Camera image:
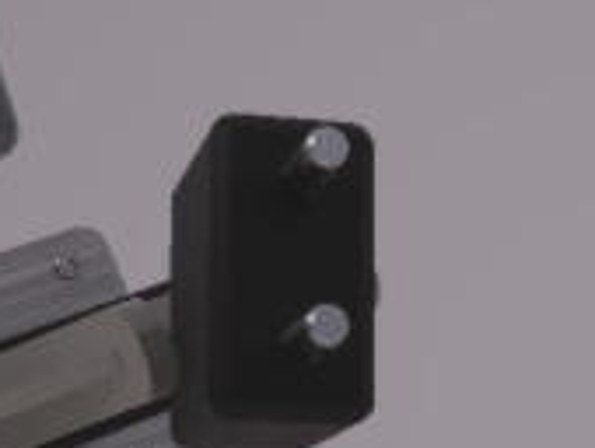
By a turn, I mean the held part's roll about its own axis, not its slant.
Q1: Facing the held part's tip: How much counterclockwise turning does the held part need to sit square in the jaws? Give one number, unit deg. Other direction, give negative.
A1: 24.7

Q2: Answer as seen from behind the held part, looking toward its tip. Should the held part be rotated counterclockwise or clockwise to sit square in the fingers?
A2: Clockwise

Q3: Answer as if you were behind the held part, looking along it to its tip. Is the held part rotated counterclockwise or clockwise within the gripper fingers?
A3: Counterclockwise
